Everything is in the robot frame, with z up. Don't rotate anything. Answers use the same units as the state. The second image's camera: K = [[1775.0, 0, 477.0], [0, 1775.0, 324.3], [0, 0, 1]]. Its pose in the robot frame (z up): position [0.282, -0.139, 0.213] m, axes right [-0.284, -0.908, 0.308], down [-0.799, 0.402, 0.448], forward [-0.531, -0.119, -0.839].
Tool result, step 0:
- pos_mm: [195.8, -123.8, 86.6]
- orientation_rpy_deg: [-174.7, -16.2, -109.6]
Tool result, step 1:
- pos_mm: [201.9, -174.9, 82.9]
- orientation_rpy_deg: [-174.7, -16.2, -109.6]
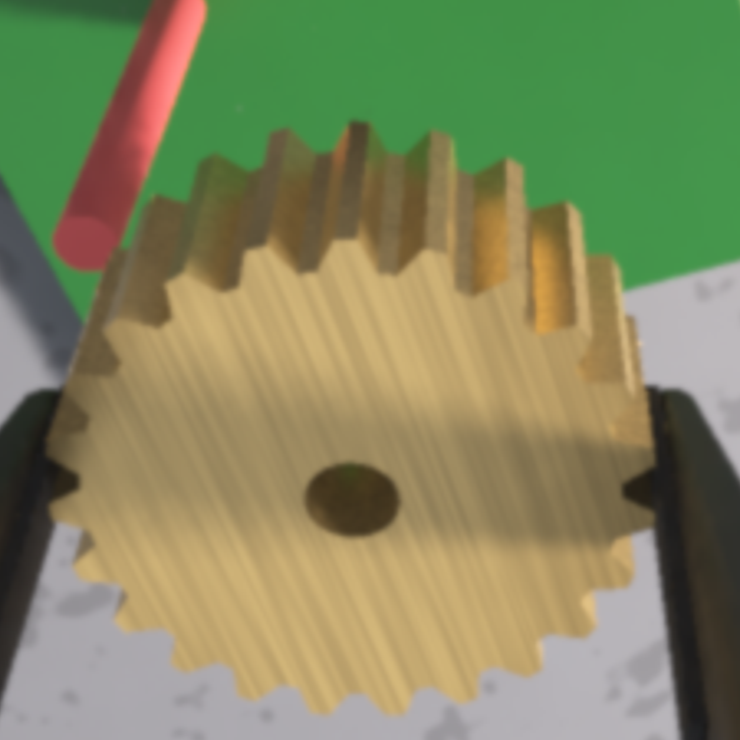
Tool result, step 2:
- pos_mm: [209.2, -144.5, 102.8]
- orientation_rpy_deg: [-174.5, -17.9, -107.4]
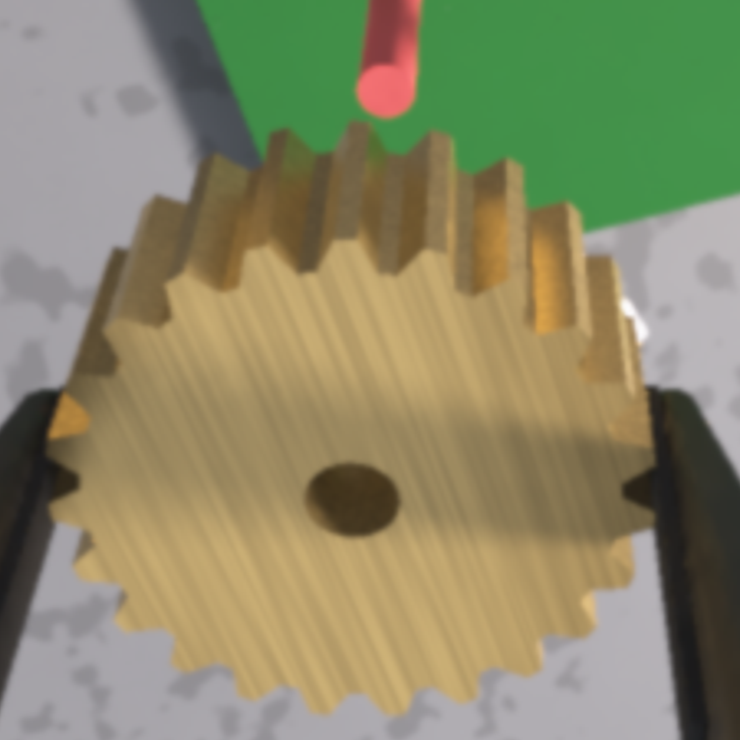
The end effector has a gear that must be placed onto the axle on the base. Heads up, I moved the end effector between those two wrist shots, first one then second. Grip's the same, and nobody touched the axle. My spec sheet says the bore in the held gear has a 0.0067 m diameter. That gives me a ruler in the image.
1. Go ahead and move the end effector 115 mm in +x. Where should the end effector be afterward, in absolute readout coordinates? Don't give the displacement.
[324.2, -144.5, 102.8]
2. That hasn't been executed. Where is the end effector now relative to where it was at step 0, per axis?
[13.4, -20.7, 16.2]
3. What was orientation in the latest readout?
[-174.5, -17.9, -107.4]
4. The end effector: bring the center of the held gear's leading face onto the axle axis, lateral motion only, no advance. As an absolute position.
[212.3, -145.3, 103.1]
